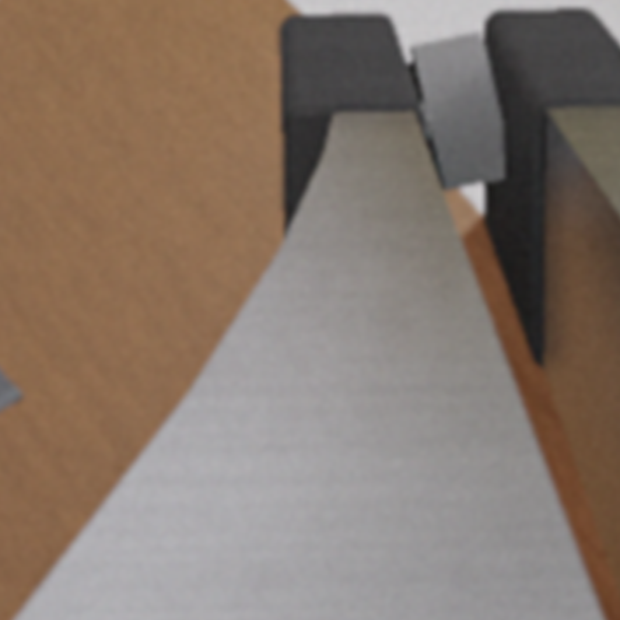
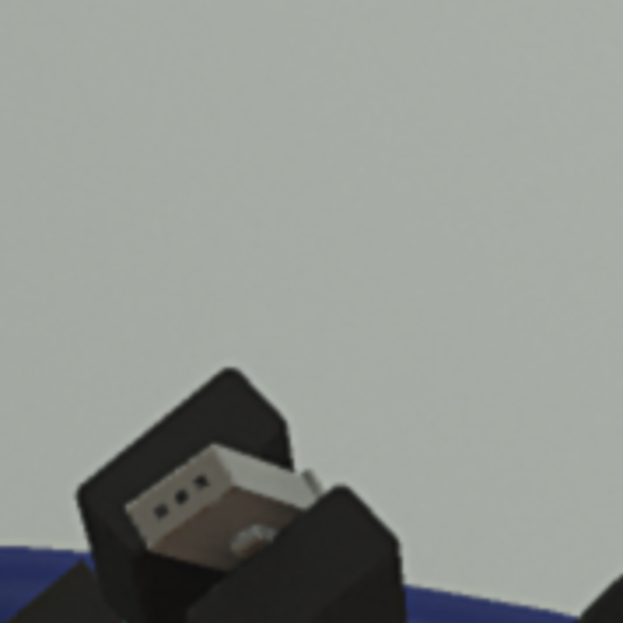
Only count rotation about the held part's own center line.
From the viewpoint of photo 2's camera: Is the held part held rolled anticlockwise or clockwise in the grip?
Clockwise
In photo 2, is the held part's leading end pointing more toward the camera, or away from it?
Toward
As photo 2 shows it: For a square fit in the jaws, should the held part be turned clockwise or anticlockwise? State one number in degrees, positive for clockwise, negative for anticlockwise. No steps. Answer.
-11
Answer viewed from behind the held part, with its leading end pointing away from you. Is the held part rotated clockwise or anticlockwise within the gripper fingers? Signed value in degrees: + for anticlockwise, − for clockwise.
+11
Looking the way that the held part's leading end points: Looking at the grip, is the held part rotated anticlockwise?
Yes
